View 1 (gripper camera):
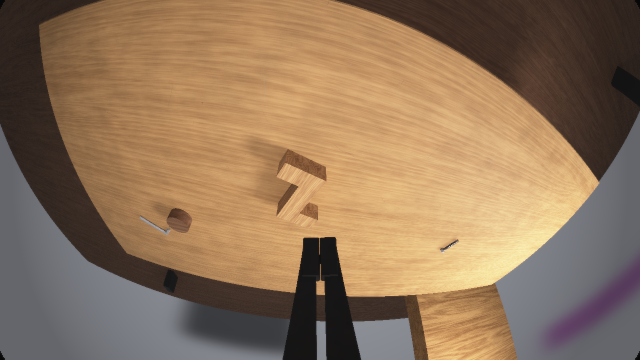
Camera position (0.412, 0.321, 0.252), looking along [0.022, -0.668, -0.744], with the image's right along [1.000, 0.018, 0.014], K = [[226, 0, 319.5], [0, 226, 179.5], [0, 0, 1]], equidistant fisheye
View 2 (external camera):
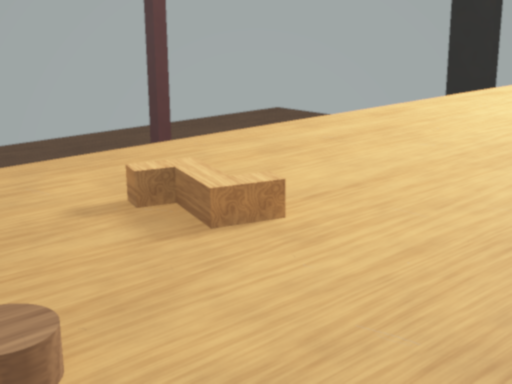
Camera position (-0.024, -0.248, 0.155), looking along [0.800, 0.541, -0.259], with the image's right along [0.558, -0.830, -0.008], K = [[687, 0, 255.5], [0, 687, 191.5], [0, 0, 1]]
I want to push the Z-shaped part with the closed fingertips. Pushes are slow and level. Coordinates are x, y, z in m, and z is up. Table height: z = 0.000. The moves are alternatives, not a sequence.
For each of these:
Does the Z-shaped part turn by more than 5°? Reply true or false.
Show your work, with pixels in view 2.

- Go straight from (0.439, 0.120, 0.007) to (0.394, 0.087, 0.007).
Center of mass: (202, 189)
Path: (203, 180) to (202, 197)
The line of the push goes through the center of mass.
The fingertip meets that side 68° from head-on, so it slides along it, and the force ends up right of the center of mass.
That turns it counterclockwise.
Answer: true

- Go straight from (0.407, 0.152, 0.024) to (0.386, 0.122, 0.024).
Center of mass: (202, 189)
Path: (150, 164) to (160, 173)
Looking along the push, its line passes 0.026 m right of the center of mass.
Pushing on the right turns it counterclockwise.
Answer: true

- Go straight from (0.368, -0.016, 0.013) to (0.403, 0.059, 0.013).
Center of mass: (202, 189)
Path: (295, 219) to (236, 192)
Looking along the push, its line passes 0.023 m right of the center of mass.
Pushing on the right turns it counterclockwise.
Answer: true

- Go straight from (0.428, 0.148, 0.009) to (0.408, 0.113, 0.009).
Center of mass: (202, 189)
Path: (172, 176) to (187, 187)
The line of the push goes through the center of mass.
That leaves almost no lever to turn it.
Answer: false

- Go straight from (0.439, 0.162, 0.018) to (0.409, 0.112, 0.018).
Center of mass: (202, 189)
Path: (167, 163) to (189, 177)
Looking along the push, its line passes 0.002 m left of the center of mass.
That leaves almost no lever to turn it.
Answer: false

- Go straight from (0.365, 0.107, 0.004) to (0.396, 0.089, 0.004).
Center of mass: (202, 189)
Path: (159, 206) to (201, 200)
Looking along the push, its line passes 0.009 m left of the center of mass.
Pushing on the left turns it clockwise.
Answer: true
